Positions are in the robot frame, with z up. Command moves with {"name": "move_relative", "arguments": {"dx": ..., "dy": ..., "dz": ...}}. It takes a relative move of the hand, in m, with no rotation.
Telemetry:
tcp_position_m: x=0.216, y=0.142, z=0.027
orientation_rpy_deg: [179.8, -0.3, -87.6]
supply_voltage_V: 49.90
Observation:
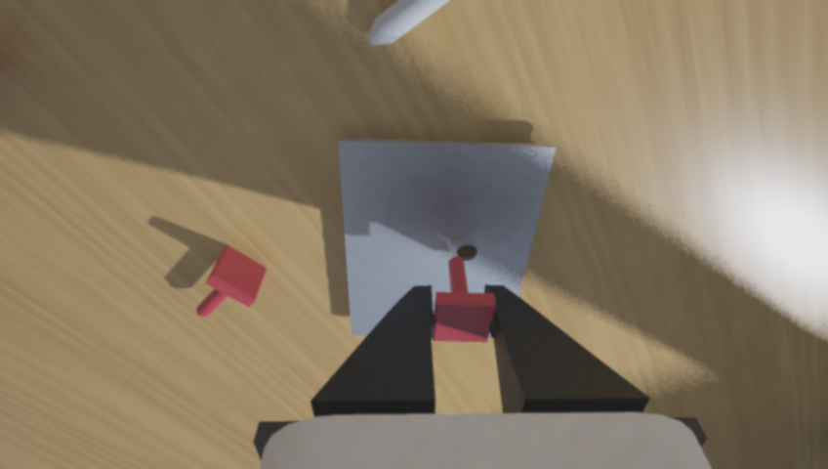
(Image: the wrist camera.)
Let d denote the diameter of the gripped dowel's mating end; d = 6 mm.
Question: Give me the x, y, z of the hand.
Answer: x=0.216, y=0.142, z=0.027
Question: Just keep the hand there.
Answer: {"name": "move_relative", "arguments": {"dx": 0.000, "dy": 0.000, "dz": 0.000}}
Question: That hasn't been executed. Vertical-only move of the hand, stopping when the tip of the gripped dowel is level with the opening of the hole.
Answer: {"name": "move_relative", "arguments": {"dx": 0.000, "dy": 0.000, "dz": -0.002}}
